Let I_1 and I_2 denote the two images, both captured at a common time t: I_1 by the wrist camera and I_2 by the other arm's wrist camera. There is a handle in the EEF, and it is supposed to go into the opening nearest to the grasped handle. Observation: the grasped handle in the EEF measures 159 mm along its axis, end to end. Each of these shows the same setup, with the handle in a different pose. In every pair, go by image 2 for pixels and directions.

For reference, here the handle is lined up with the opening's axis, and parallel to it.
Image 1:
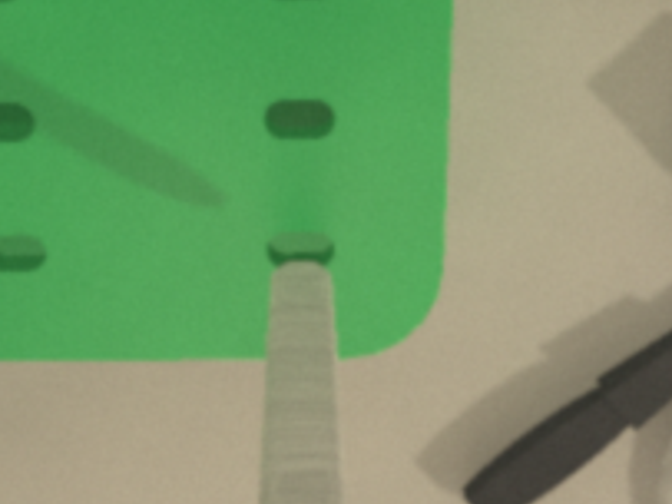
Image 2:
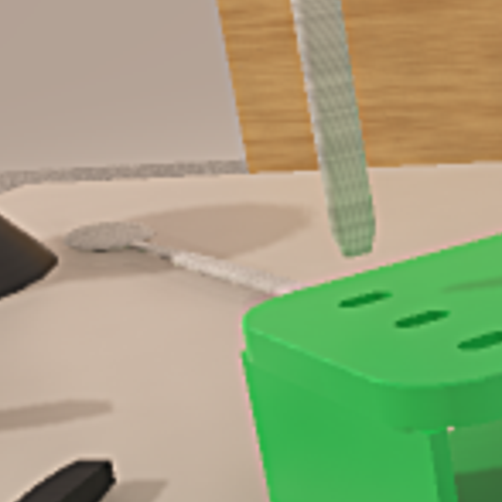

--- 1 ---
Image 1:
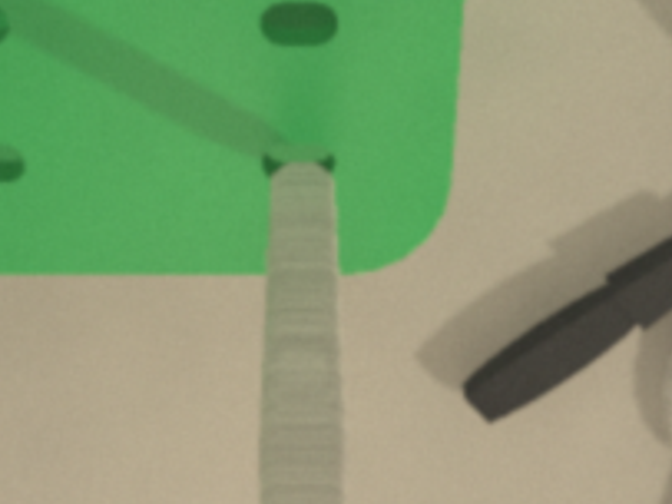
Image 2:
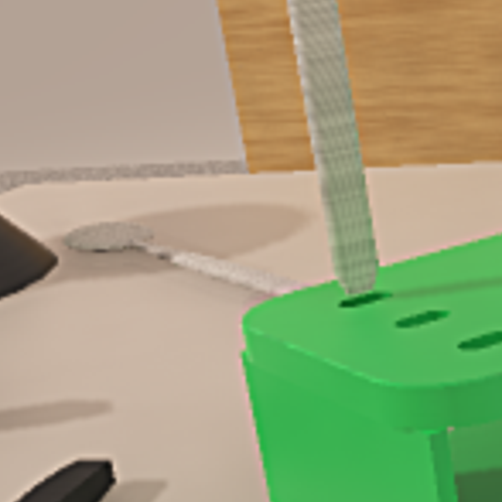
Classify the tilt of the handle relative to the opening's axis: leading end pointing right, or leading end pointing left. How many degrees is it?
0.0 deg
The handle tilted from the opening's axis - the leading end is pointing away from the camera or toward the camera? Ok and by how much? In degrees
toward, 0.3 deg
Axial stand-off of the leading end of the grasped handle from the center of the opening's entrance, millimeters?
1.4 mm

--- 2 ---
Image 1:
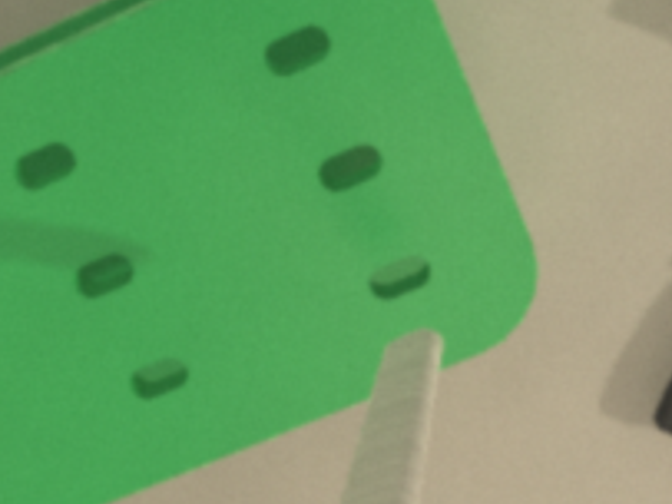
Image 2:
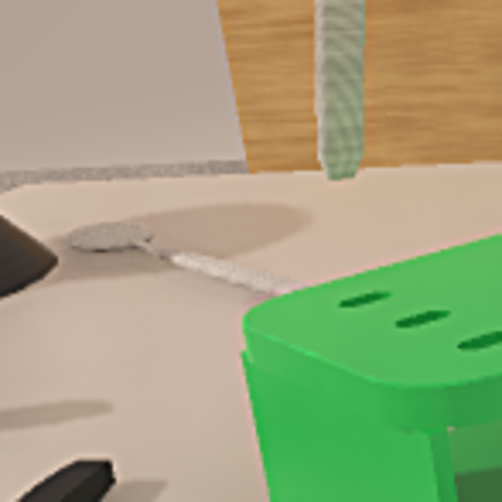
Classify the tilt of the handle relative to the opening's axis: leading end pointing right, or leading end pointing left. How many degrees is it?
left, 9.0 deg
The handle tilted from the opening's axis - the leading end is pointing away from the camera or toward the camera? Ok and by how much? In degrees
away, 5.5 deg
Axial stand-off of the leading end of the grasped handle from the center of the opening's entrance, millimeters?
20.4 mm
